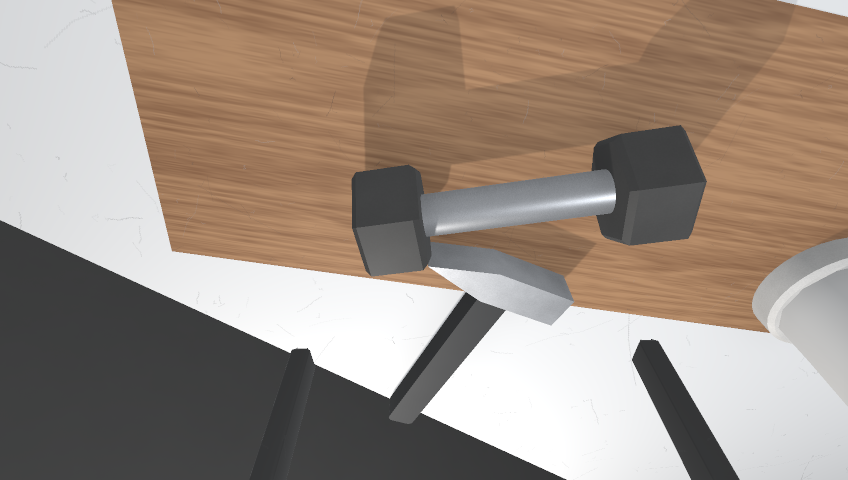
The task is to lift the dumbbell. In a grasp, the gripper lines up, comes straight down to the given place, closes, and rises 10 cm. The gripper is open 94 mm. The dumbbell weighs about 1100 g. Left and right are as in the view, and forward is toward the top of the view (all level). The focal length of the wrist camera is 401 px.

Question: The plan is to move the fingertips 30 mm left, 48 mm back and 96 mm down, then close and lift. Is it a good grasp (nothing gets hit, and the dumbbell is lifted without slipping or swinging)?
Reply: No

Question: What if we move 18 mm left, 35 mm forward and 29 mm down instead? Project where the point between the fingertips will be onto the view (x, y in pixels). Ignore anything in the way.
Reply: (411, 198)
